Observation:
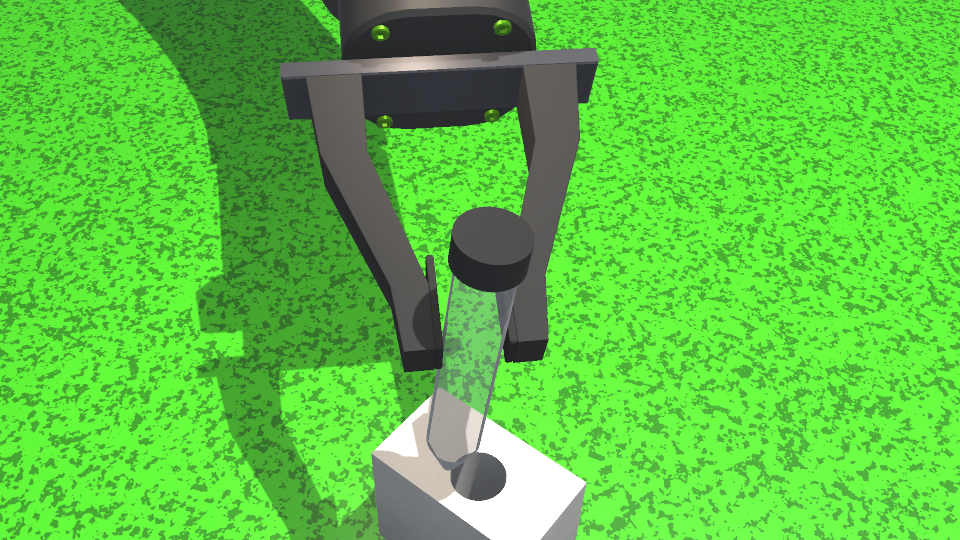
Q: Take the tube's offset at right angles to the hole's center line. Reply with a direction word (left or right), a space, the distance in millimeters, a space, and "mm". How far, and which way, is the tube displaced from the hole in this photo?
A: left 9 mm

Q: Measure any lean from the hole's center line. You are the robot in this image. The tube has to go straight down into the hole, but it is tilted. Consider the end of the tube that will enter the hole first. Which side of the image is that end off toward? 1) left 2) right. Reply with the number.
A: 1

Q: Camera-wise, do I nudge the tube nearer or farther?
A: farther

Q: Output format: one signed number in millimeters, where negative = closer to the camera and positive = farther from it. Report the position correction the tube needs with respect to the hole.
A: 2

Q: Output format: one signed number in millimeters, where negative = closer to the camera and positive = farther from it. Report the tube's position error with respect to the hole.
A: -2
